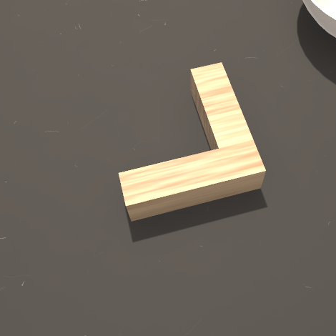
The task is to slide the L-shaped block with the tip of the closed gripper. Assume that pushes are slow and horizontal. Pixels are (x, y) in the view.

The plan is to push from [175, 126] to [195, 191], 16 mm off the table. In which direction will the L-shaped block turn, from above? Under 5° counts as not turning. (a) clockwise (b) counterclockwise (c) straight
b
